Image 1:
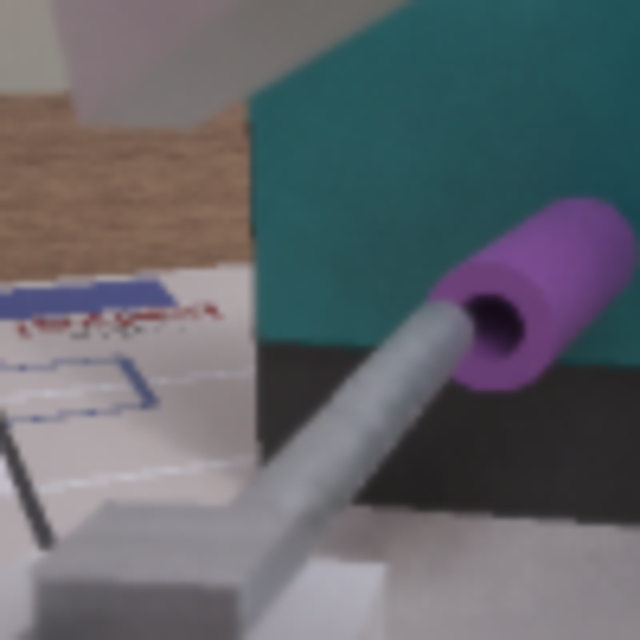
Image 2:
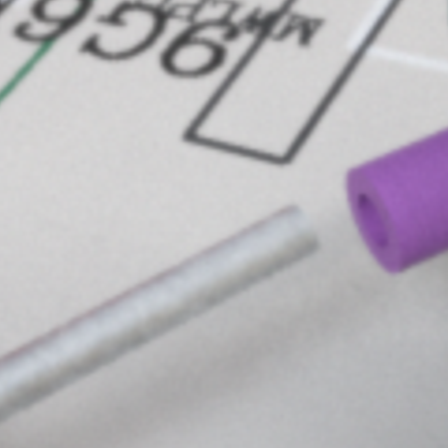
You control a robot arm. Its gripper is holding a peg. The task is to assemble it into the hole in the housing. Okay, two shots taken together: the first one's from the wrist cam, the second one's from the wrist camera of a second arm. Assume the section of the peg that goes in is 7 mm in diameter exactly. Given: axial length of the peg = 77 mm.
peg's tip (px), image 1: (441, 333)
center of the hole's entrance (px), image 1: (489, 327)
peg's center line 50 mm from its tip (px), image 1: (283, 512)
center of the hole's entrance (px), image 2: (372, 221)
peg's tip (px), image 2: (303, 227)
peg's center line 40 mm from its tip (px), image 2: (21, 378)
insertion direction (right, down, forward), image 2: [0.88, -0.37, 0.28]
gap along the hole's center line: 9 mm
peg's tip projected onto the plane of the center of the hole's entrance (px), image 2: (363, 202)
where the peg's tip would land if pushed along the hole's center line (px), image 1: (468, 312)

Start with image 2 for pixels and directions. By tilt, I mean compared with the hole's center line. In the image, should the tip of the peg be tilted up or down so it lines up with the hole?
down

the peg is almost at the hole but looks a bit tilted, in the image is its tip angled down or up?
its tip is angled up.

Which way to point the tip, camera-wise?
Toward the camera.

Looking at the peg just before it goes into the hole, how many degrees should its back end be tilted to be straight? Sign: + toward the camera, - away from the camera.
-3°

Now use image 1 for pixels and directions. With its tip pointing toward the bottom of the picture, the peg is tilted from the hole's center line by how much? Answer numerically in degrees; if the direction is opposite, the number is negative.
-1
